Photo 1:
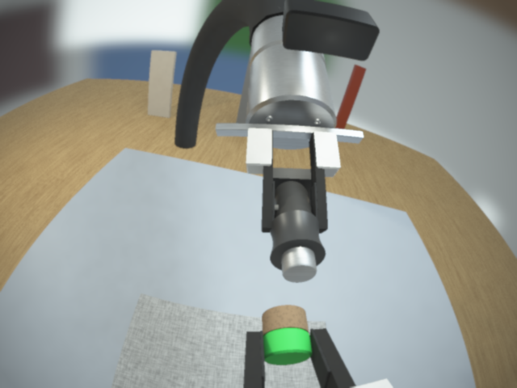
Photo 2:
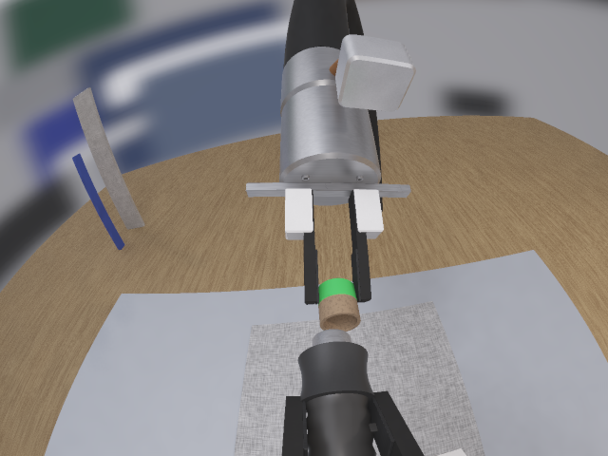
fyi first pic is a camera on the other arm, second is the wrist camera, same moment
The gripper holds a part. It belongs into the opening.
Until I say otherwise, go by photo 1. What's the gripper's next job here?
Swing the part's rear end 3° left and 7° away from the camera, pivoting on its tip. Shift the part 11 mm left and 12 mm away from the camera. Then slide it straight in.
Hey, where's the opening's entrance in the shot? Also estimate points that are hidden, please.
(283, 315)
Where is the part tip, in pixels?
(299, 274)
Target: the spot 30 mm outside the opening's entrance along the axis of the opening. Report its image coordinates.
(279, 271)
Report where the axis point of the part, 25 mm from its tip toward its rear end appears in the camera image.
(295, 238)
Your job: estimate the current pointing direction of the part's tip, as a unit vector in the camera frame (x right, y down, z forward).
[-0.03, 0.61, -0.79]
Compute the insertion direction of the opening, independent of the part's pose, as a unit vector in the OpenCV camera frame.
[0.01, 0.51, -0.86]
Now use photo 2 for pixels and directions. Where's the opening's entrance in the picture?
(340, 323)
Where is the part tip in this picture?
(331, 339)
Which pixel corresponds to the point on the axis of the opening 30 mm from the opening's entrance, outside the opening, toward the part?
(347, 375)
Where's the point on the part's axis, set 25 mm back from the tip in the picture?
(335, 388)
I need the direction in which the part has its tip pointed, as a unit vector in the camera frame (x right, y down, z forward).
[-0.01, -0.54, 0.84]
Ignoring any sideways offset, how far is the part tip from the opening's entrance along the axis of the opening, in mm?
16 mm
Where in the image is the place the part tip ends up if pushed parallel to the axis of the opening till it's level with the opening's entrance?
(328, 310)
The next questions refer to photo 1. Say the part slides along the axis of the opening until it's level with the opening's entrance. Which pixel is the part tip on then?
(304, 300)
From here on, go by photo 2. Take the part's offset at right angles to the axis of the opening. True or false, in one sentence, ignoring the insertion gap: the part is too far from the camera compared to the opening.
False, it is not too far from the camera.
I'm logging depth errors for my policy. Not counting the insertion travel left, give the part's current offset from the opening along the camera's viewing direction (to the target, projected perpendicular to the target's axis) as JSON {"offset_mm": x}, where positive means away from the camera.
{"offset_mm": -15}
